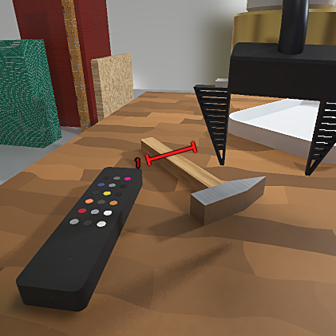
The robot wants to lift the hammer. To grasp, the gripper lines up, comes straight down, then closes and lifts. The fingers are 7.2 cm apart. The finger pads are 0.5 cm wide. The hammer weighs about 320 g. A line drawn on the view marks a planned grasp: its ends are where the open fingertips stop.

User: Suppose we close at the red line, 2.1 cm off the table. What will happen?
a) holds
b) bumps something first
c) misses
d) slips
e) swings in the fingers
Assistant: c
